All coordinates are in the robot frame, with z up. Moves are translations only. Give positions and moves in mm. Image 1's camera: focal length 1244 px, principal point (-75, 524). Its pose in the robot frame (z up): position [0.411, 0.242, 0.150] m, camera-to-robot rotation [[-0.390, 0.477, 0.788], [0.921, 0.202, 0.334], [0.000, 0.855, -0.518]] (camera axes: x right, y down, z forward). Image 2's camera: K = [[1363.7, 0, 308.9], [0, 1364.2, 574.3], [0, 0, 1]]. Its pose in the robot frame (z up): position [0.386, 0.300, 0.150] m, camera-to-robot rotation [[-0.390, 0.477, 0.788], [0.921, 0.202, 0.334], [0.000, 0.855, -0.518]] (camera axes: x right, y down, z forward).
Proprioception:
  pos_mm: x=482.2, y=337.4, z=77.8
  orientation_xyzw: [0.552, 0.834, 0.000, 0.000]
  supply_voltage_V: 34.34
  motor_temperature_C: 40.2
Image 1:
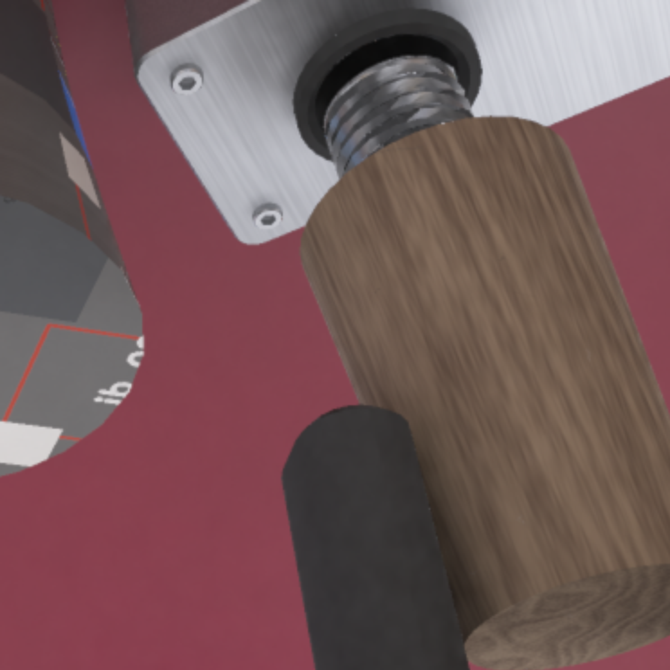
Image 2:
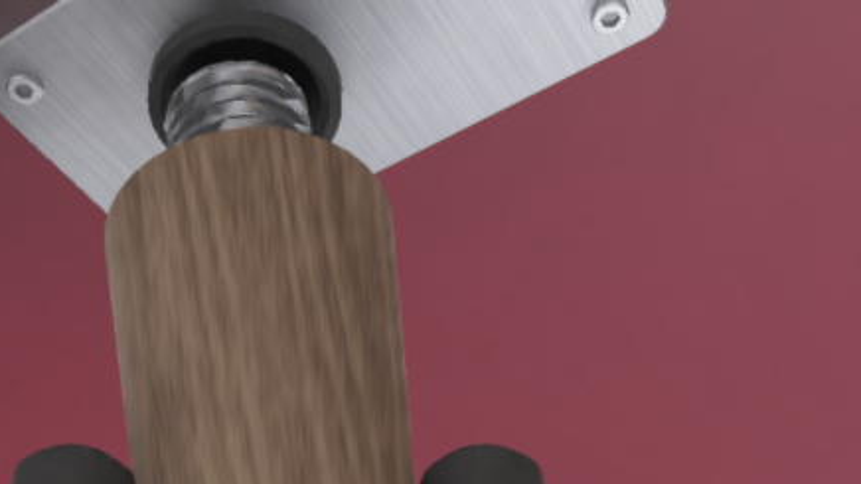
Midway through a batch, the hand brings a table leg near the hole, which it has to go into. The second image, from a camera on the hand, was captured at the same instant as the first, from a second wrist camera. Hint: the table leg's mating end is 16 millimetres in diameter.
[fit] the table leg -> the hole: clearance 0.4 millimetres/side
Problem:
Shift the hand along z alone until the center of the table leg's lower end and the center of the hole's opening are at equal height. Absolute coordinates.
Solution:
x=482.2, y=337.4, z=75.3

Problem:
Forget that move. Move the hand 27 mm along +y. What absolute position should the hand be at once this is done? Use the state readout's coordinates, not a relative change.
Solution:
x=482.2, y=364.4, z=77.8
